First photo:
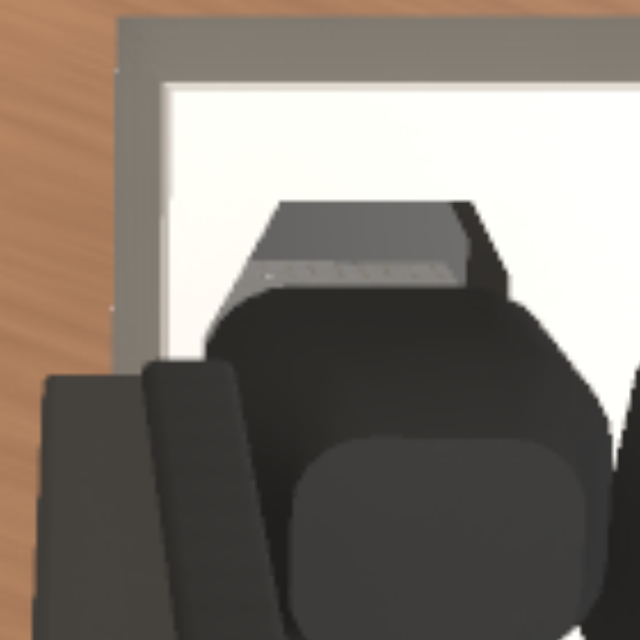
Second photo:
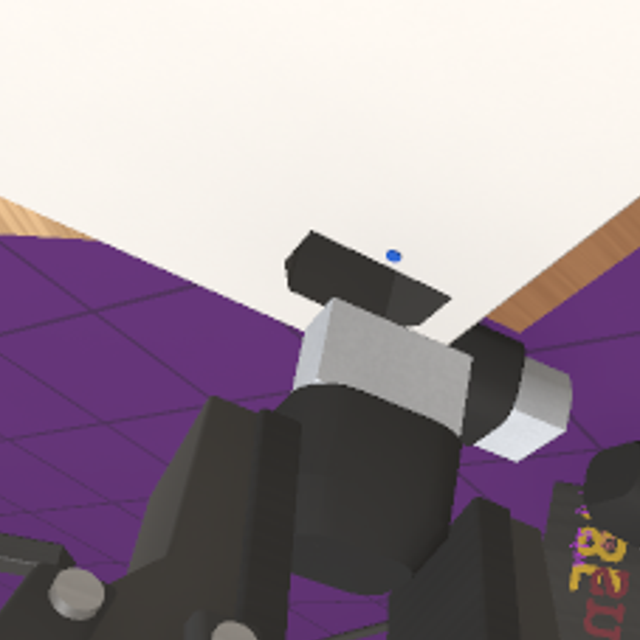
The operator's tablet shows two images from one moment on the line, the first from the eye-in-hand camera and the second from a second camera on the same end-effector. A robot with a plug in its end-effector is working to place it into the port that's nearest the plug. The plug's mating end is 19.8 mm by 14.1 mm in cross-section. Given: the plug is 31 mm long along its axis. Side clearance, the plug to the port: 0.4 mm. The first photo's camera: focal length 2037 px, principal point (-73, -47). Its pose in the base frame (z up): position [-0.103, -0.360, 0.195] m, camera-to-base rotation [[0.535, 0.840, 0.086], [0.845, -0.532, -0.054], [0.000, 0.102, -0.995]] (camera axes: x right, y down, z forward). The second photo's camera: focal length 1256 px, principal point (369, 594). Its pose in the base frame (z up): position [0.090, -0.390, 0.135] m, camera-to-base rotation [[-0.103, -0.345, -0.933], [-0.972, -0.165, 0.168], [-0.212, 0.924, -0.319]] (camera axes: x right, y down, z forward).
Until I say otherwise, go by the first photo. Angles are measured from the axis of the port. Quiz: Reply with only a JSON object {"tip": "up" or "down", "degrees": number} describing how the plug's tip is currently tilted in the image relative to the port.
{"tip": "up", "degrees": 4}

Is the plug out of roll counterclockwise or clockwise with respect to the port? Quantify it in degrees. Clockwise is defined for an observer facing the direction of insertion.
0°

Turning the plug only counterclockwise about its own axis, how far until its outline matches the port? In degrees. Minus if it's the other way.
0

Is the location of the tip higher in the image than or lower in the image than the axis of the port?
lower

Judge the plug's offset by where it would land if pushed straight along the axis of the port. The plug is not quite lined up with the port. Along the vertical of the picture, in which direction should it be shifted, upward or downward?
Upward
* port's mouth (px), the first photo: (373, 297)
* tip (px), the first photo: (341, 355)
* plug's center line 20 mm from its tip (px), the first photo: (397, 472)
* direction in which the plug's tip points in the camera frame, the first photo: [0.03, -0.17, 0.99]
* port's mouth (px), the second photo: (358, 289)
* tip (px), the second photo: (379, 350)
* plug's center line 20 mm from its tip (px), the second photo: (353, 486)
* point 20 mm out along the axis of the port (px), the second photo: (325, 422)
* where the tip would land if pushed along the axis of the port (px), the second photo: (392, 295)
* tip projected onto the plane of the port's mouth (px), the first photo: (319, 322)

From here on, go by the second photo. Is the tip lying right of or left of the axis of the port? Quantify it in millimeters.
4 mm right

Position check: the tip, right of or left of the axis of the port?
right

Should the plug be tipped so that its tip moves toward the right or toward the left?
Its tip should move toward the right.
